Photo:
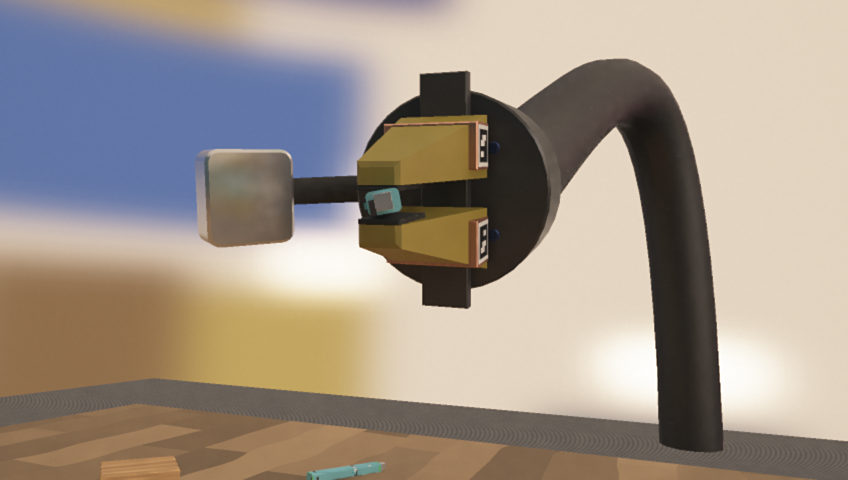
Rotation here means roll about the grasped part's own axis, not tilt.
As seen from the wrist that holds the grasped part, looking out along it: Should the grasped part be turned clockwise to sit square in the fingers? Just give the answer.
no
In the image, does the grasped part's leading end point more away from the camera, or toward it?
toward
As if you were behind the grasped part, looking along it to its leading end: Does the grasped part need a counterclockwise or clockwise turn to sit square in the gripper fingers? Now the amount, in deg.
counterclockwise, 9°
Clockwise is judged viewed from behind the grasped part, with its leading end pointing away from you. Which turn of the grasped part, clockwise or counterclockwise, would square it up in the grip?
counterclockwise
